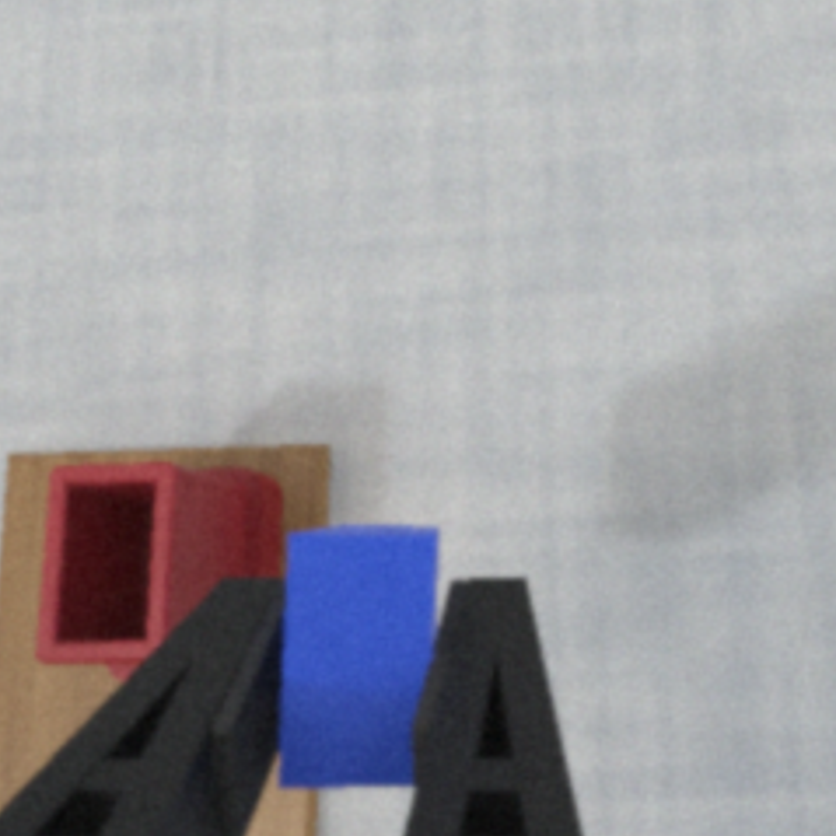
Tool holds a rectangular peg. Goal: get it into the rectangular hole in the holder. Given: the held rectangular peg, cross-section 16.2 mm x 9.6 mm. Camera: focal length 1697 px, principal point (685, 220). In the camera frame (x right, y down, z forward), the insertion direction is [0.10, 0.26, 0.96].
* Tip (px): (387, 609)
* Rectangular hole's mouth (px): (105, 561)
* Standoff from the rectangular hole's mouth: 9 mm
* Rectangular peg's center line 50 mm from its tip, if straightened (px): (197, 582)
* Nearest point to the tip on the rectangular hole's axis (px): (66, 555)
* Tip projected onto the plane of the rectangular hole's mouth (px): (411, 612)

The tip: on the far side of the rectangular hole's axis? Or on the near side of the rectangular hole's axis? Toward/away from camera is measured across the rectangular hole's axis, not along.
Near side

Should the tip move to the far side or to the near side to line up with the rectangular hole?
Far side

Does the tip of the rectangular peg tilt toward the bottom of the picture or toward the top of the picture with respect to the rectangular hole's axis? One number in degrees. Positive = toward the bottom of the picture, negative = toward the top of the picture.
-3

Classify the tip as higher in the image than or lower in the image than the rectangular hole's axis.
Lower

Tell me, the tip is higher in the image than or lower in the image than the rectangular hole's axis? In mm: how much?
Lower, 1 mm

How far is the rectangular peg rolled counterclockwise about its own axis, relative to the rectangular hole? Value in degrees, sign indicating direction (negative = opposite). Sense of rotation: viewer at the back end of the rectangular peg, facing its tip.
-1

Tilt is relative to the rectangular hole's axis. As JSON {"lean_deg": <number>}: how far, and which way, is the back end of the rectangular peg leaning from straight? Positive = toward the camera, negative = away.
{"lean_deg": 14}

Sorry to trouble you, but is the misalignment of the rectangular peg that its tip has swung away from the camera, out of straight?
Yes
